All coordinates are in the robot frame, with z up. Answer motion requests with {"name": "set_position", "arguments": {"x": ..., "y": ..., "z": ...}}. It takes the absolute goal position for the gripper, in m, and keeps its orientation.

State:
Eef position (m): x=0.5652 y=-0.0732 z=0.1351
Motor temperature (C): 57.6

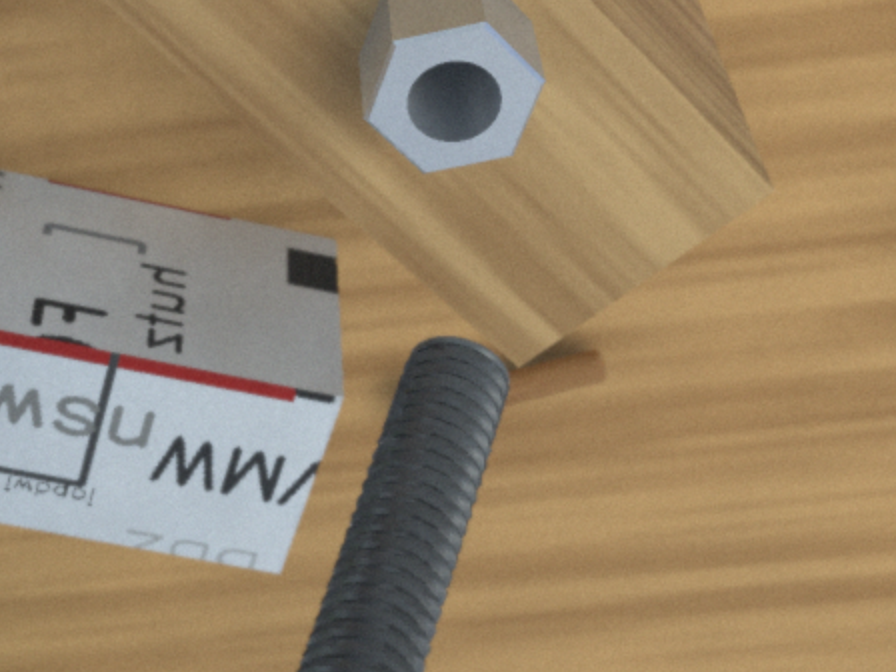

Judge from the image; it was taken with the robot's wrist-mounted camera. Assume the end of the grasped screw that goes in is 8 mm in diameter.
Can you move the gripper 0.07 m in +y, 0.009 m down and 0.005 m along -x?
{"name": "set_position", "arguments": {"x": 0.5602, "y": -0.0032, "z": 0.1261}}
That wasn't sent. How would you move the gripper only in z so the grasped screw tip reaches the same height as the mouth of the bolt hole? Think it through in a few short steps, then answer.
Now at x=0.5652 y=-0.0732 z=0.1351
Move by x=0.0000 y=0.0000 z=-0.0406
x: 0.5652 + 0.0000 = 0.5652
y: -0.0732 + 0.0000 = -0.0732
z: 0.1351 - 0.0406 = 0.0945
So: {"name": "set_position", "arguments": {"x": 0.5652, "y": -0.0732, "z": 0.0945}}
